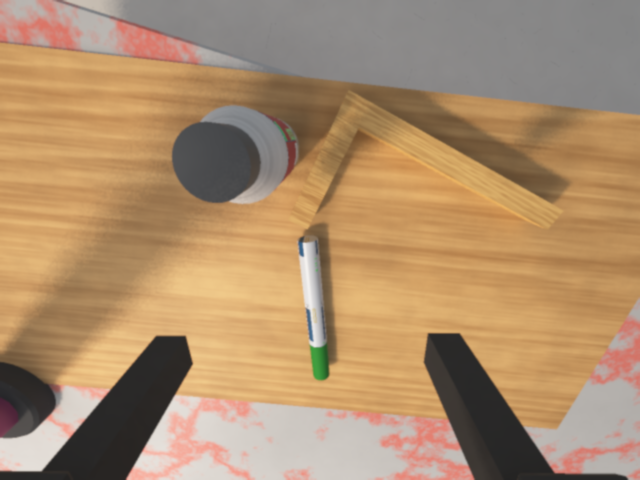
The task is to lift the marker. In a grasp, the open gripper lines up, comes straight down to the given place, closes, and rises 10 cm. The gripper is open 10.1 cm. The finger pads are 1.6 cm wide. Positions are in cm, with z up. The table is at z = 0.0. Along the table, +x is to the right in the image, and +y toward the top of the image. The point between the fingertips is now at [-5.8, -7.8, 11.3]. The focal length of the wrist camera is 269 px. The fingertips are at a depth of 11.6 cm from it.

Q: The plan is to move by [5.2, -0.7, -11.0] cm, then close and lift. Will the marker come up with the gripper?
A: No
